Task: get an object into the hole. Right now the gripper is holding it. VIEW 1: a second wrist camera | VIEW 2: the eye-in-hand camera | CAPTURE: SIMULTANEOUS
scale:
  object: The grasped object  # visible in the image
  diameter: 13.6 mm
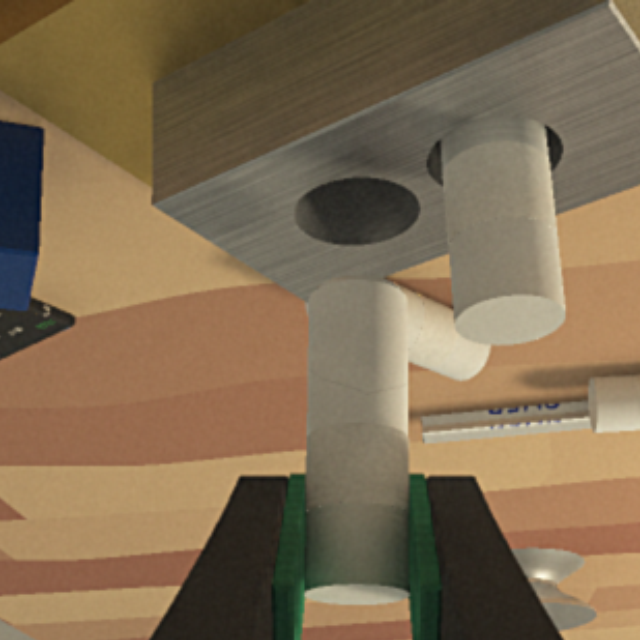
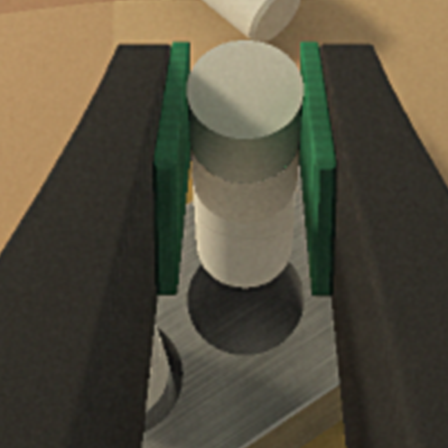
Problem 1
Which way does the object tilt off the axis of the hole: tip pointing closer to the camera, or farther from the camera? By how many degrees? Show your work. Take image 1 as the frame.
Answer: Tip at (357, 294)
30 mm back along its center line: (357, 503)
If it were straight, that would be at (368, 500)
The difference has a component of 2.9 px farther from the camera
At about 2.35 px/mm, that's 2.9 / 2.35 = 1.2 mm
Its back end leans asin(1.2 / 30) = 2° that way, so its tip points closer to the camera
Answer: 2 degrees closer
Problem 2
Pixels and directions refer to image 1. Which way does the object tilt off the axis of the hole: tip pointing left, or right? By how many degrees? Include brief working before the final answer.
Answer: Tip at (357, 294)
30 mm back along its center line: (357, 503)
If it were straight, that would be at (368, 500)
The difference has a component of 11.5 px left
At about 7.61 px/mm, that's 11.5 / 7.61 = 1.5 mm
Its back end leans asin(1.5 / 30) = 3° that way, so its tip points right
Answer: 3 degrees right
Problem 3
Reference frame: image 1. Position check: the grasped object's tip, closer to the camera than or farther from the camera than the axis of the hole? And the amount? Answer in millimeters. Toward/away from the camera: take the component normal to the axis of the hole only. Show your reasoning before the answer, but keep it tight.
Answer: Image 1: tip at (357, 294), hole at (356, 213)
Image 2: tip at (244, 246), hole at (245, 298)
Let g be the gap along the axis, d the offset away from image 1's camera, and s the offset to the right in image 1
s ≈ -0.5 mm
In image 1 it looks 11.0 mm out along the axis: 0.85 g + 0.52 d = 11.0
In image 2 it looks 7.3 mm out along the axis: 0.36 g + 0.93 d + 0.09 s = 7.3
Solving: g = 10.6 mm, d = 3.8 mm
Answer: 3.8 mm farther
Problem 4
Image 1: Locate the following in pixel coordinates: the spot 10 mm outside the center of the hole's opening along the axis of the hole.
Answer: (360, 277)
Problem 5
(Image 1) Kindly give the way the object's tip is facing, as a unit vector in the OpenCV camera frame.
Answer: [0.01, -0.96, 0.27]
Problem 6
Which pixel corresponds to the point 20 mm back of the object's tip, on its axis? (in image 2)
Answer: (244, 179)
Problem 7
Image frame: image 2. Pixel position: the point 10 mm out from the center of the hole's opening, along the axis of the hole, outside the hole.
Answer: (242, 272)
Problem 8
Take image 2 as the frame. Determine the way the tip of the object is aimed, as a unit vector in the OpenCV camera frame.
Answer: [0.01, 0.55, 0.84]
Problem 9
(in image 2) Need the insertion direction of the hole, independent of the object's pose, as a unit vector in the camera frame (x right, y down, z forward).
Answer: [0.06, 0.51, 0.86]
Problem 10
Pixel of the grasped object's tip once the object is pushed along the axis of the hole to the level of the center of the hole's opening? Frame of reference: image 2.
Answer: (247, 274)
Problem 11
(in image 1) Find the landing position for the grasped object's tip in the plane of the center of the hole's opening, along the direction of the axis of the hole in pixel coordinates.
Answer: (354, 227)
